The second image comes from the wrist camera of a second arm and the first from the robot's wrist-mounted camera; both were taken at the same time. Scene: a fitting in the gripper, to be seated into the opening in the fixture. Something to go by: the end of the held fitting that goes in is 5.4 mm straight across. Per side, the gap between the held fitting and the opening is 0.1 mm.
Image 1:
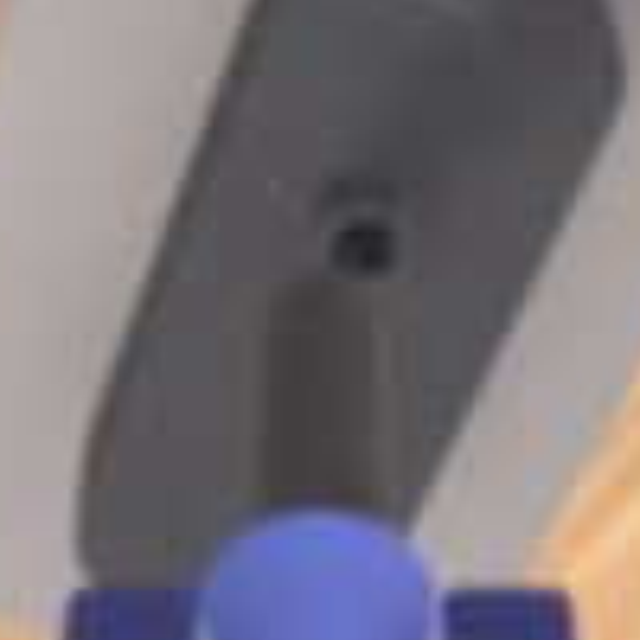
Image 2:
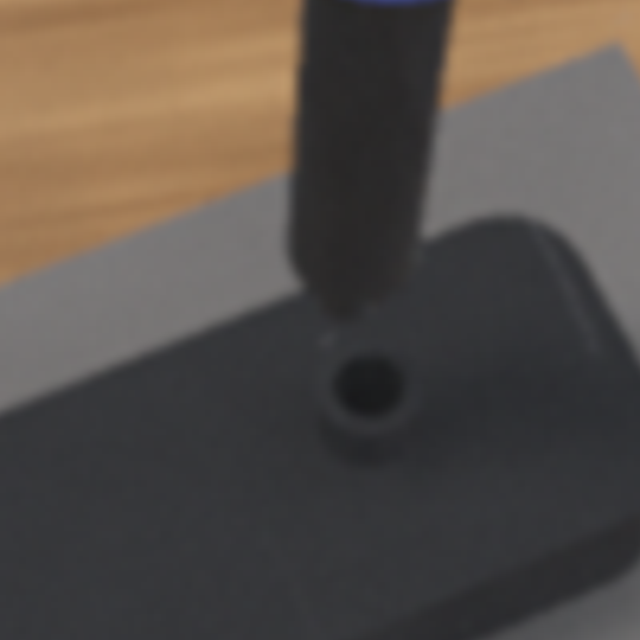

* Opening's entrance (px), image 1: (362, 249)
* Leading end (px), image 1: (320, 296)
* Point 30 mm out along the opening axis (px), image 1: (375, 468)
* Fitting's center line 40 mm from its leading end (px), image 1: (320, 587)
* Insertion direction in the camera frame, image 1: [-0.02, -0.65, 0.76]
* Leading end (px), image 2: (347, 292)
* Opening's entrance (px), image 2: (369, 386)
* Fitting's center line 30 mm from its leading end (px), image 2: (374, 35)
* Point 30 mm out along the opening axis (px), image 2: (379, 182)
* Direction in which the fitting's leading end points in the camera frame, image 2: [-0.09, 0.39, 0.91]
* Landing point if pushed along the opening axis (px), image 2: (345, 347)
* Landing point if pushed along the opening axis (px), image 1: (318, 238)

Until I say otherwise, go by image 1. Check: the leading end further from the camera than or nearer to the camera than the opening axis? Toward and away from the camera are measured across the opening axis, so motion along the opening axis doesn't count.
Nearer

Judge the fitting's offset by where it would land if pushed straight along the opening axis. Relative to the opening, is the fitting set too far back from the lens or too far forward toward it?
Too far forward toward the lens, 1.3 mm.

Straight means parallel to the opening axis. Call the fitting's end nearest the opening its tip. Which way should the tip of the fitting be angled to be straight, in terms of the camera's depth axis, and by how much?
Toward the camera, 5°

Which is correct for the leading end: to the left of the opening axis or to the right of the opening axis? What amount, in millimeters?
Left, 3.6 mm

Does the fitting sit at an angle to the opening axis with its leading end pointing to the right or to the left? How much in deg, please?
Right, 1 deg

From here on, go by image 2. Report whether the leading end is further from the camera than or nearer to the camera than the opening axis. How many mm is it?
Further, 3.3 mm

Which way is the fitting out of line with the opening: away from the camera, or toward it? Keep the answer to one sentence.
It is out of line away from the camera.
